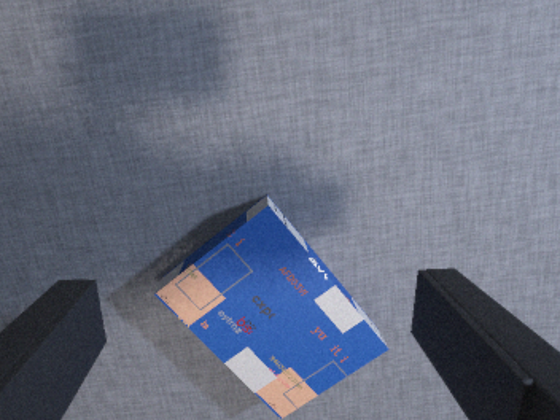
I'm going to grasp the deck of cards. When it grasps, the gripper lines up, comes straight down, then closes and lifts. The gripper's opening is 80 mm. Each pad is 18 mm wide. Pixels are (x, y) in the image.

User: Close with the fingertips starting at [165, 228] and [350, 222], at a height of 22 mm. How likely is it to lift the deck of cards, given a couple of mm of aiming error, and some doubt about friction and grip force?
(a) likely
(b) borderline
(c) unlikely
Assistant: c
